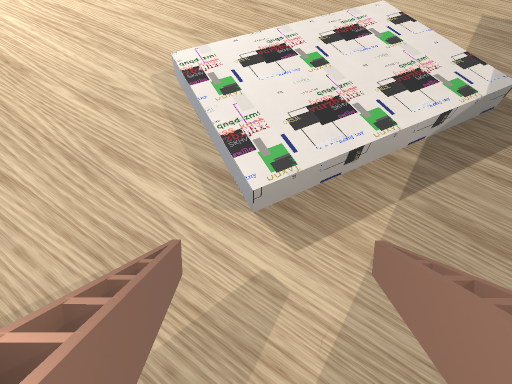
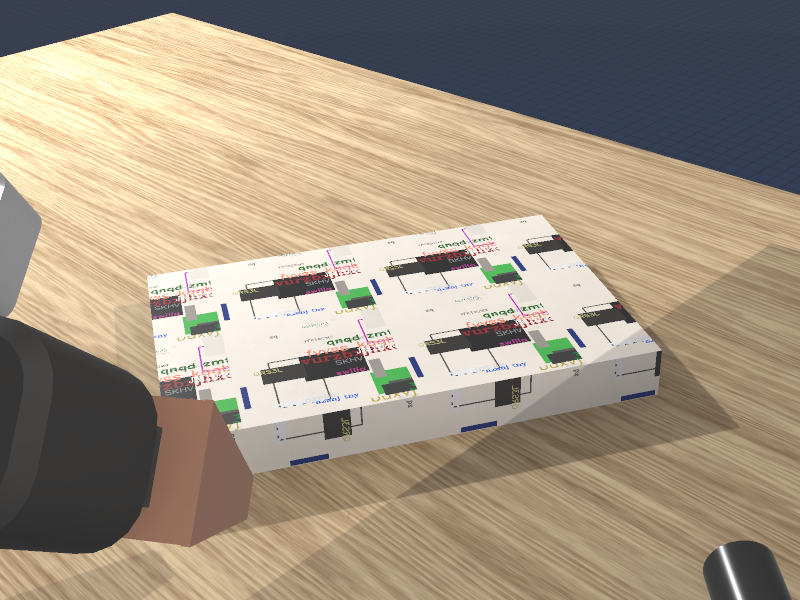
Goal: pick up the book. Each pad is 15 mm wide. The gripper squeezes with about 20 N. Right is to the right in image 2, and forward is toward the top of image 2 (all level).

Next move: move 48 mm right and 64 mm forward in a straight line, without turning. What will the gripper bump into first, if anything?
Nothing
